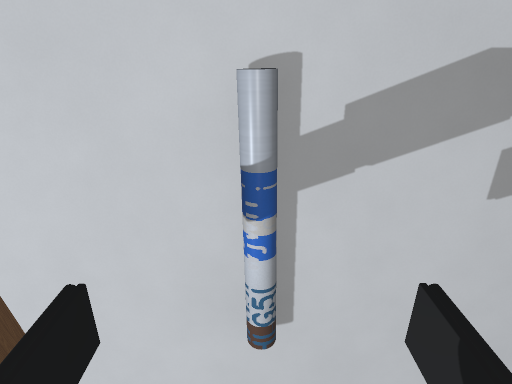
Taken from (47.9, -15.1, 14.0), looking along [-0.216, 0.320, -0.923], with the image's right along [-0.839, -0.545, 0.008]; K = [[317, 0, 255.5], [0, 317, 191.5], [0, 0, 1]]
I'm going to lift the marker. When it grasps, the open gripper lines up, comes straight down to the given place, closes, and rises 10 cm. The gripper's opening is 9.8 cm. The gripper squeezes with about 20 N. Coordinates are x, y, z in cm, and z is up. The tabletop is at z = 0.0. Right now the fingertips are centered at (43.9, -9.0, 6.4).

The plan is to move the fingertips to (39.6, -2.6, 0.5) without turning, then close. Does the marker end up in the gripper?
Yes

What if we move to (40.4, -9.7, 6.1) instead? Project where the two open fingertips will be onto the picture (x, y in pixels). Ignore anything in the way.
(206, 336) and (497, 335)

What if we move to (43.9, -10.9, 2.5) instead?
(157, 211) and (398, 211)

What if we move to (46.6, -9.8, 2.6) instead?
(81, 200) and (331, 200)

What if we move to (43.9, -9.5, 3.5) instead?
(134, 251) and (384, 251)

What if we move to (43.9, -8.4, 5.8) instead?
(94, 313) and (389, 313)

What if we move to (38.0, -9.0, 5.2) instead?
(254, 355) and (508, 354)

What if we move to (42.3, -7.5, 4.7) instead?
(140, 324) and (393, 323)

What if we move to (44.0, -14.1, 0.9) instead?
(201, 135) and (434, 136)
